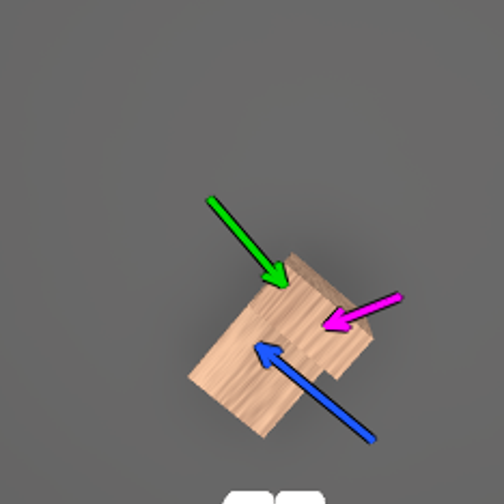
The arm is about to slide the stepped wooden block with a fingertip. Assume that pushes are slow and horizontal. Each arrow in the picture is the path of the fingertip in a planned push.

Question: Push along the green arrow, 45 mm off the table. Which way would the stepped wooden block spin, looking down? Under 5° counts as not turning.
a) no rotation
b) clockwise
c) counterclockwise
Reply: b
